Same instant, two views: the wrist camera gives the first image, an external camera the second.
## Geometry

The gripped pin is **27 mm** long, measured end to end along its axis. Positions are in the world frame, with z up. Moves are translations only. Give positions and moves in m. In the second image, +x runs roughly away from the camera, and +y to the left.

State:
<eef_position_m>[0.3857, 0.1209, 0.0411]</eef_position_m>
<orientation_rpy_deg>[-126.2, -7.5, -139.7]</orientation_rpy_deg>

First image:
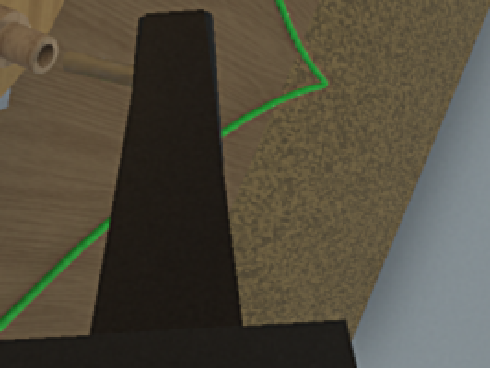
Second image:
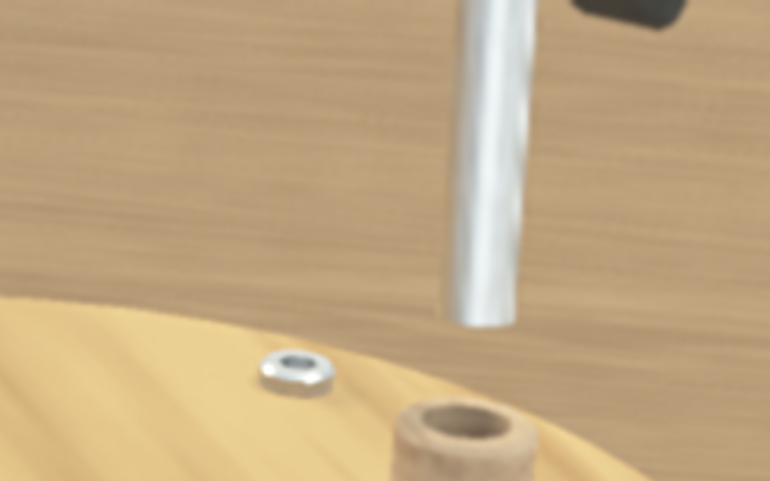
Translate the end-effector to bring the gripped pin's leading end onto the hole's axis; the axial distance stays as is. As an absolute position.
[0.3849, 0.1209, 0.0411]

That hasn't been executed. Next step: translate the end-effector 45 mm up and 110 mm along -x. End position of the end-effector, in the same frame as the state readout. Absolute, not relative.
[0.2757, 0.1209, 0.0861]

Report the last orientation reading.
[-126.2, -7.5, -139.7]
